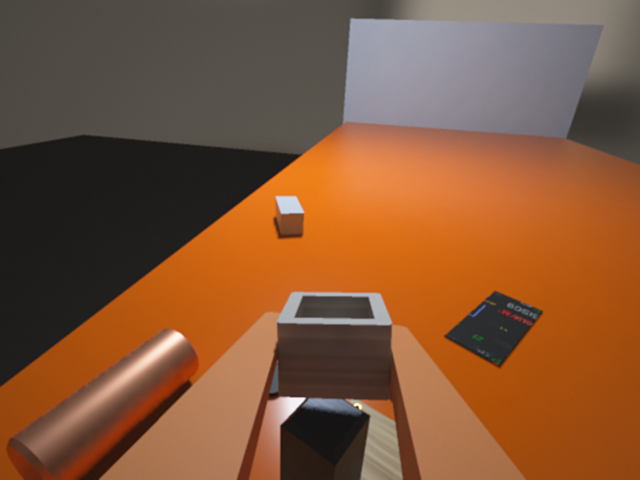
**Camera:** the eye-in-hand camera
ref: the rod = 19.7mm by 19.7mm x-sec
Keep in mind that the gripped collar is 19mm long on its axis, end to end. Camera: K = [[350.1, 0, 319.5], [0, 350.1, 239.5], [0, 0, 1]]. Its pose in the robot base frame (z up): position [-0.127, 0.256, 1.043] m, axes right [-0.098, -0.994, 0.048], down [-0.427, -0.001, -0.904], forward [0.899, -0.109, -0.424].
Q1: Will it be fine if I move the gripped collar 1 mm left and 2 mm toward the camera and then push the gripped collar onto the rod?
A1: Not yet. Swing the gripped collar's rear end 5° right and 18° toward the camera, pivoting on its lower end. Roll it 32° clockwise, as seen from its rear end. Then make that move, and push it straight on.

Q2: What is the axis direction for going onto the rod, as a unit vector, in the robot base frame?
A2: [0.00, 0.00, -1.00]

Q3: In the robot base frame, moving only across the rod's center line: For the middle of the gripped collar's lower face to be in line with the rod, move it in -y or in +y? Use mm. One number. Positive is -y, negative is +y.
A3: -2

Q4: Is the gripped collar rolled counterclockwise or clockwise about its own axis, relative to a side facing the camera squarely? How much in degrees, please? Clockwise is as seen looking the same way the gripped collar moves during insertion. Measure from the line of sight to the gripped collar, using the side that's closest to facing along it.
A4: Clockwise, 1°

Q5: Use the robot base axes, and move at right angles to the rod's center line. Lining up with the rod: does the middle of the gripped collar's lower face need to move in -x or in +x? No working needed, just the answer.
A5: -x

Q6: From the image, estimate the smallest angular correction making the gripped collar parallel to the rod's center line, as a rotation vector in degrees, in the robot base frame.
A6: [1, -19, 0]
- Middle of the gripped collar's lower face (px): [334, 371]
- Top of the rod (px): [326, 415]
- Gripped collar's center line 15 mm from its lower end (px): [334, 321]
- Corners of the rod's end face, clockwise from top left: [320, 386], [362, 411], [333, 451], [289, 419]
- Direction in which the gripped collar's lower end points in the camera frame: [0.00, 0.99, 0.12]
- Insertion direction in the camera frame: [-0.05, 0.90, 0.42]
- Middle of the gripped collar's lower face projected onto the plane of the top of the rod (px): [331, 410]
